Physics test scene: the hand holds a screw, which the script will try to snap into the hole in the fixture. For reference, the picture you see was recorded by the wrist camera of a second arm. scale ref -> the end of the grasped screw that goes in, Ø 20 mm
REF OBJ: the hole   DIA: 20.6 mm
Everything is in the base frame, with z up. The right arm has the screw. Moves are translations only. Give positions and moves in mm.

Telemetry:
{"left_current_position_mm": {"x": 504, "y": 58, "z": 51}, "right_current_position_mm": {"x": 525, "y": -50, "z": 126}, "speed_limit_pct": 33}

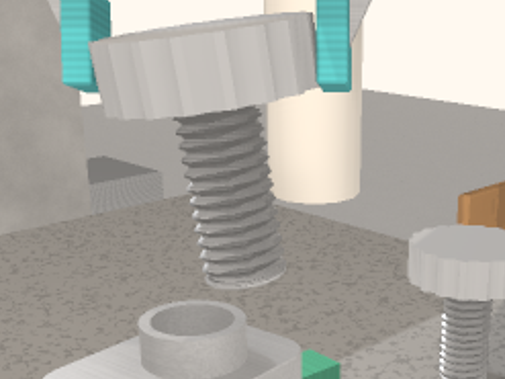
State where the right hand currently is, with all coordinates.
{"x": 525, "y": -50, "z": 126}
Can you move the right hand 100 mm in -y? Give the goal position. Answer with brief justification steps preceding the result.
Now at {"x": 525, "y": -50, "z": 126}
Move by {"x": 0, "y": -100, "z": 0}
x: 525 + 0 = 525
y: -50 - 100 = -150
z: 126 + 0 = 126
Answer: {"x": 525, "y": -150, "z": 126}
